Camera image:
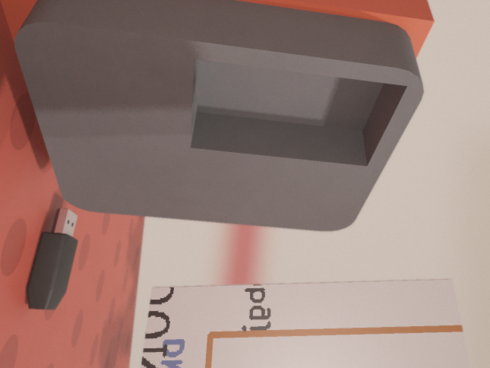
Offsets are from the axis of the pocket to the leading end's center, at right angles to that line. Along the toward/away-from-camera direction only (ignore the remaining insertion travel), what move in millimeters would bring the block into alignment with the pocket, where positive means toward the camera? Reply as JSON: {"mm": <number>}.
{"mm": -0.8}

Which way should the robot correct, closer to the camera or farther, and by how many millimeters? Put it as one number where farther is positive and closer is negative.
+0.8 mm

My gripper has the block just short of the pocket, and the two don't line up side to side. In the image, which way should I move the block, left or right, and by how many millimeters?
Left, 2.2 mm

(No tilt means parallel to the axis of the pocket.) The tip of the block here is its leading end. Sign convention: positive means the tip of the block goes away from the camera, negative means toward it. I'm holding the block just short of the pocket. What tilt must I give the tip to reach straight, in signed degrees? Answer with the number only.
9
